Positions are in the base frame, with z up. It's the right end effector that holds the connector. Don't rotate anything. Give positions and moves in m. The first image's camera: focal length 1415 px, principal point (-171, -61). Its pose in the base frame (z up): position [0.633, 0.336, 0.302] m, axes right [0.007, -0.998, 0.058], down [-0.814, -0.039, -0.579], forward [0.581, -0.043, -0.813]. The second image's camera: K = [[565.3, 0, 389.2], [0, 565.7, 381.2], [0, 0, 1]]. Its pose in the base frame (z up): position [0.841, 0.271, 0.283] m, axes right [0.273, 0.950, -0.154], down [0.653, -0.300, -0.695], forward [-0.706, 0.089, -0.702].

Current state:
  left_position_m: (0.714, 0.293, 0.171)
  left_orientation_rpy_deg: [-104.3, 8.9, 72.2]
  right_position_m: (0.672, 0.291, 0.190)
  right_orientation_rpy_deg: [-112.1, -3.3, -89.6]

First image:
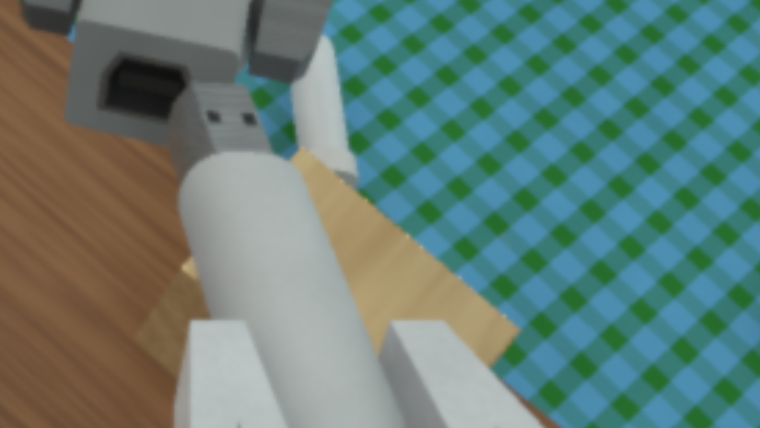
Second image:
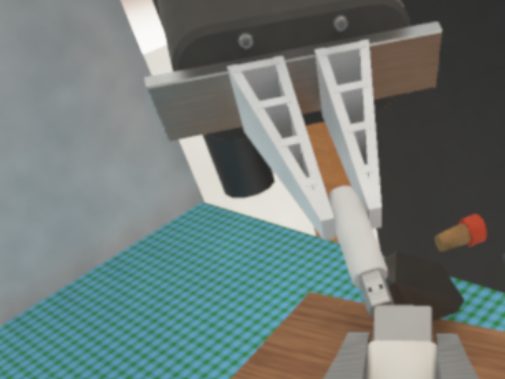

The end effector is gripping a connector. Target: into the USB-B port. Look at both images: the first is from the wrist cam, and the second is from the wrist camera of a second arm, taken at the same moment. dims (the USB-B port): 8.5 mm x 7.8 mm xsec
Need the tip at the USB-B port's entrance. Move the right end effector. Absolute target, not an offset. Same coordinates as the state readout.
(0.676, 0.296, 0.186)
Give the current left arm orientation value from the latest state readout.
[-104.3, 8.9, 72.2]
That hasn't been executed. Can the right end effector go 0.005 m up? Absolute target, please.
(0.672, 0.291, 0.195)
